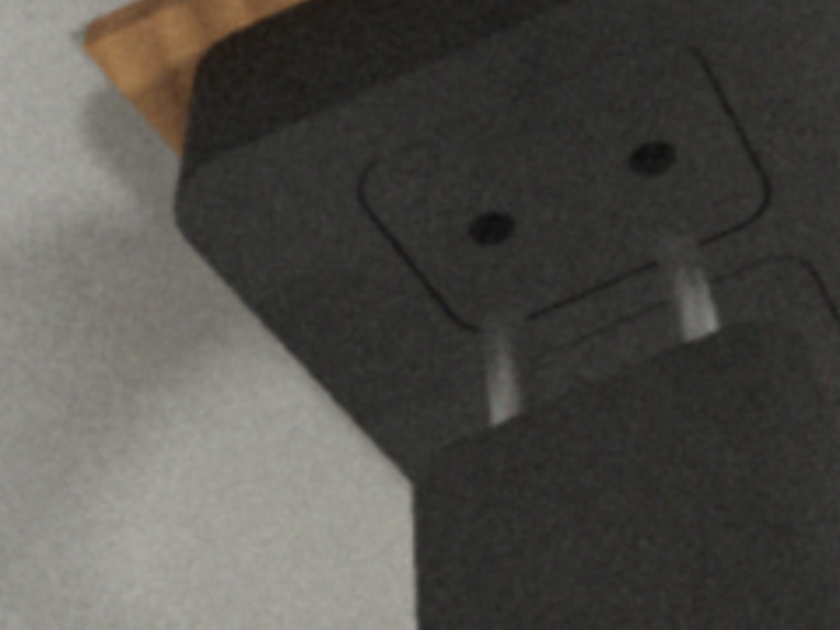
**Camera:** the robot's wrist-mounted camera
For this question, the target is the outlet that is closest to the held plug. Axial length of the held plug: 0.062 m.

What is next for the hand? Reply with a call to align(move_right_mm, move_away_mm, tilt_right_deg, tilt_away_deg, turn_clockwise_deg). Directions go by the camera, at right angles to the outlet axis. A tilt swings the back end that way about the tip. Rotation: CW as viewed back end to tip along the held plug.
align(-0.1, 0.0, 0, 0, 0)
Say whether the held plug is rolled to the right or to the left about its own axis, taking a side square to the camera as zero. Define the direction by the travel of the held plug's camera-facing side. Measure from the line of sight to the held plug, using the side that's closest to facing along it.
left
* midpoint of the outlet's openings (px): (572, 194)
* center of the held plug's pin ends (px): (589, 282)
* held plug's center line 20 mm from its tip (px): (622, 467)
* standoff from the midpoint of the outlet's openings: 12 mm
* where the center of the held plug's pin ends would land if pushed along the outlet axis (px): (573, 193)
